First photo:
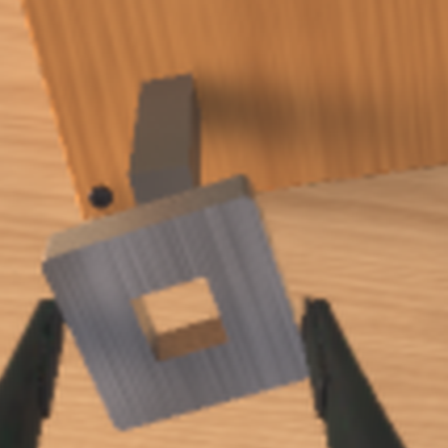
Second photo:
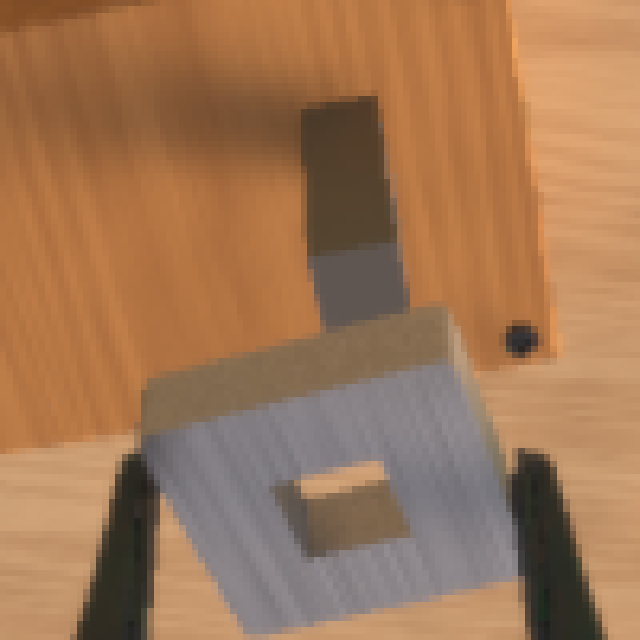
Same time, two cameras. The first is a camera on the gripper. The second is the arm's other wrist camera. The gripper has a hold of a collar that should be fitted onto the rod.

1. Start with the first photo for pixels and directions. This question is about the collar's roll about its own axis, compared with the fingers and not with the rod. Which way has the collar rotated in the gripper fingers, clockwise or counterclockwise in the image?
Counterclockwise
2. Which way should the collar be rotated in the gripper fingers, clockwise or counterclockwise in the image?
Clockwise
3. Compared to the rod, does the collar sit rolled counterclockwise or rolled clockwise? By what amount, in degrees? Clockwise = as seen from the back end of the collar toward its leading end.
8° counterclockwise
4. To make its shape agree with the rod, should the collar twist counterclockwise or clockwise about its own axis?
clockwise
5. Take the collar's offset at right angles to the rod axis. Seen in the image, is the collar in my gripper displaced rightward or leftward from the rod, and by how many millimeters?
Rightward, 3.3 mm
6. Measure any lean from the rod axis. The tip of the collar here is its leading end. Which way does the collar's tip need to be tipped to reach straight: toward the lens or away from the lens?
Toward the lens, by 7°.
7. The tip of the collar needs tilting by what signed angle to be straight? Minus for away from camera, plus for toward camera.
+7°
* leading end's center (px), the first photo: x=180, y=293
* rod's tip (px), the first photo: x=164, y=195
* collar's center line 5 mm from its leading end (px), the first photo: x=180, y=309
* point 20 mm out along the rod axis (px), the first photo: x=159, y=260
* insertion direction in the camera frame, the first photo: [0.02, -0.61, 0.79]
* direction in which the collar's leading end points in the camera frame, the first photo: [0.00, -0.50, 0.86]
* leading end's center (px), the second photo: x=340, y=450
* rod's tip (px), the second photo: x=359, y=287
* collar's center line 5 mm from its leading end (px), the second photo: x=340, y=486
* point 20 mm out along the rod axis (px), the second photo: x=369, y=390
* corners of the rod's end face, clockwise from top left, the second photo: x=306, y=257, x=397, y=241, x=412, y=317, x=323, y=332
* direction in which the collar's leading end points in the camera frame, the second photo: [0.00, -0.66, 0.75]
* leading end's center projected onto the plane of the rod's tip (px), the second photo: x=330, y=292
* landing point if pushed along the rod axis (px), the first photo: x=184, y=193
